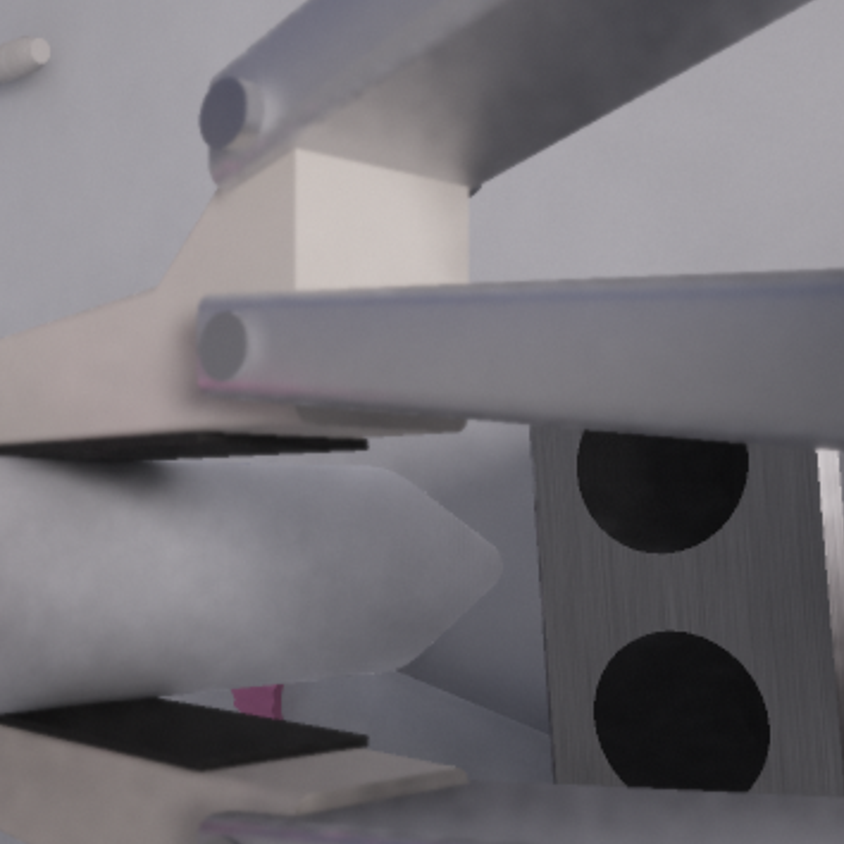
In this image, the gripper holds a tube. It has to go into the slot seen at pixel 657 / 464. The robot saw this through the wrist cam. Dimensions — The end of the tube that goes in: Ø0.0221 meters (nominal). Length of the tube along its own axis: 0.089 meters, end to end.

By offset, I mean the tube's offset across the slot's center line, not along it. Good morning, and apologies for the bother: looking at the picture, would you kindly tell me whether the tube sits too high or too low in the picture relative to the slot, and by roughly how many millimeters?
Too low, by 13 mm
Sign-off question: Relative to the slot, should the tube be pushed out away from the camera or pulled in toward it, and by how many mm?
Out away from the camera, 3 mm
